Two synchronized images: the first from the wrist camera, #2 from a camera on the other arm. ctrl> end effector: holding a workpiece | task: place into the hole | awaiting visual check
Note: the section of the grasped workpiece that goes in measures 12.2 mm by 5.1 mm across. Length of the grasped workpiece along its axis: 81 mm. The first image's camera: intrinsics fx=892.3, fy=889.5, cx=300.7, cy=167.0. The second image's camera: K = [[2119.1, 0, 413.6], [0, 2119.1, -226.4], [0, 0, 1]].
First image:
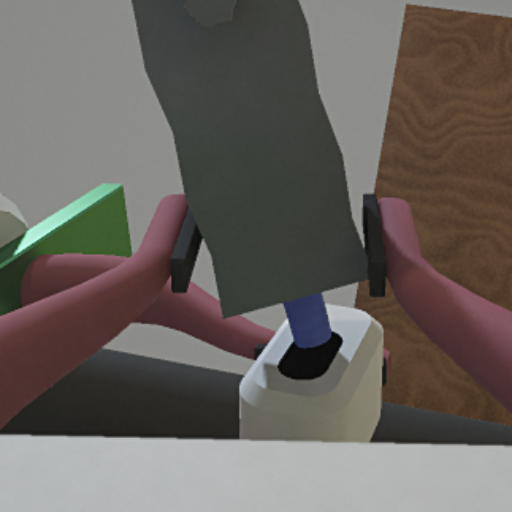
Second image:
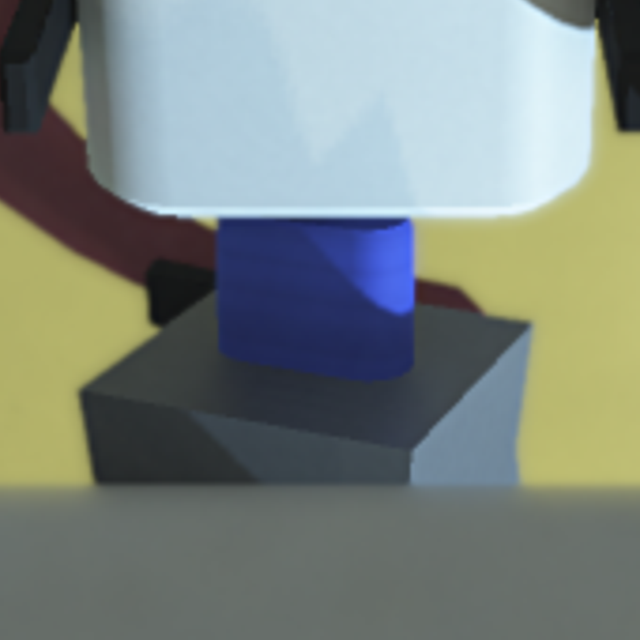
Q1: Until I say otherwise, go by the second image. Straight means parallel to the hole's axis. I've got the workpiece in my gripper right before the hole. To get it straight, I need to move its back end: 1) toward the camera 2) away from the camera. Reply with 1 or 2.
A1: 2
